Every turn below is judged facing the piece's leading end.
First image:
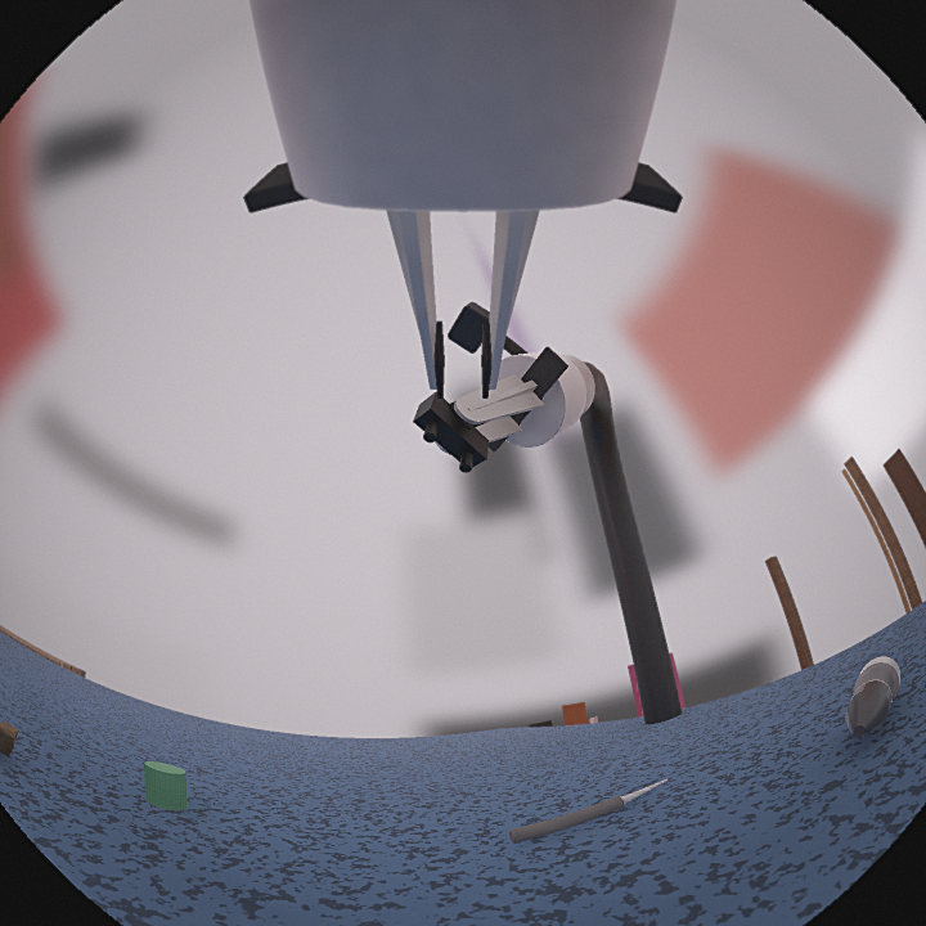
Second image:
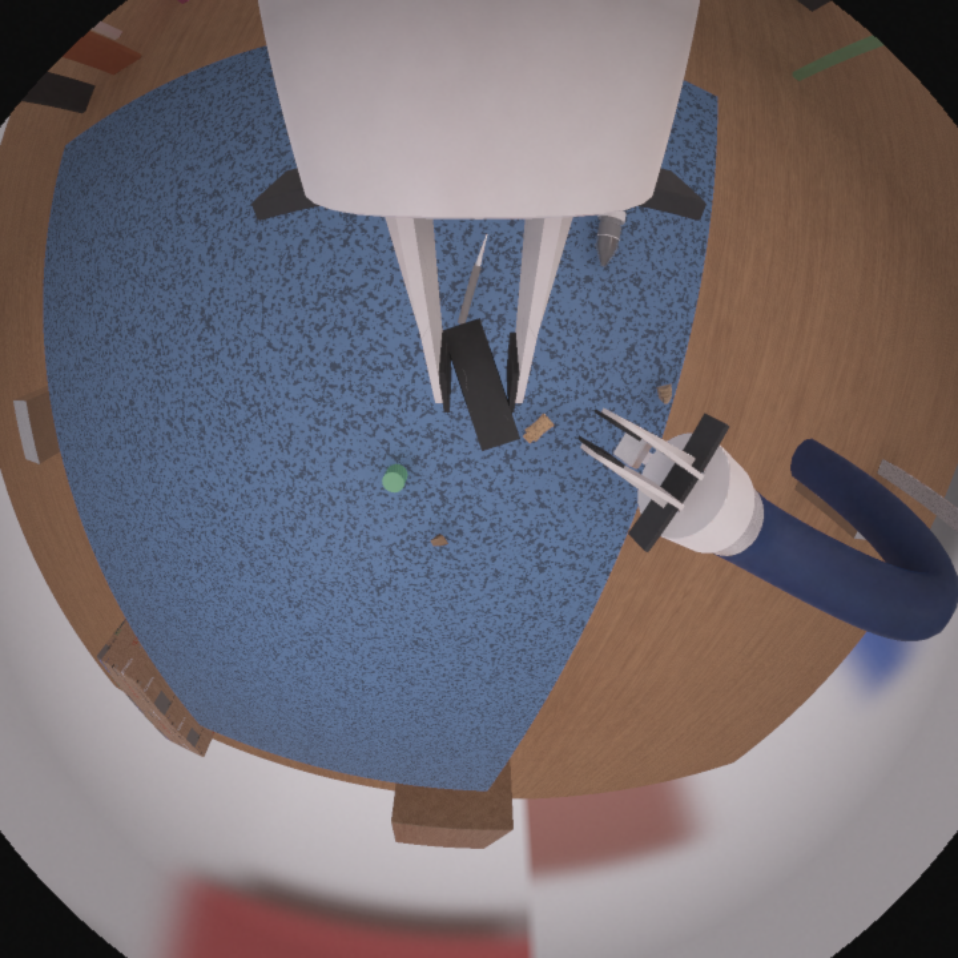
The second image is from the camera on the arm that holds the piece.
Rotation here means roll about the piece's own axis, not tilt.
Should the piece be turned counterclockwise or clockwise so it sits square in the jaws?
counterclockwise

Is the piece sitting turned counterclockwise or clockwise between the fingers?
clockwise
